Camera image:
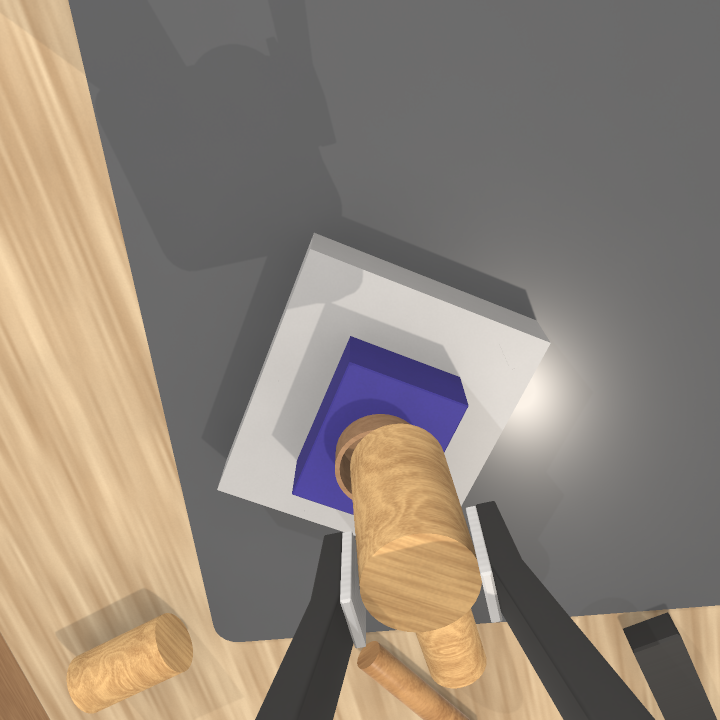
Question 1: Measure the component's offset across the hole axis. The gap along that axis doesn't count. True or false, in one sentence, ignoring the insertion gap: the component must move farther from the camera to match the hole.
True, it must move farther from the camera.
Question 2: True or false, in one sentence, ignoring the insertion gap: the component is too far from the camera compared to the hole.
False, it is not too far from the camera.
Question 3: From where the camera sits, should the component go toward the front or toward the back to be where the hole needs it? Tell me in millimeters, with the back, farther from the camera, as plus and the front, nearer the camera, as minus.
+20.9 mm
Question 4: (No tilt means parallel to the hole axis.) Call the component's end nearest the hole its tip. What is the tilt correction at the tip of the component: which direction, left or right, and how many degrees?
Right, 3.2°
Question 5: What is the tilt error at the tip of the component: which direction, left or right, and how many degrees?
Left, 3.2°
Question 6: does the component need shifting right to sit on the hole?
no
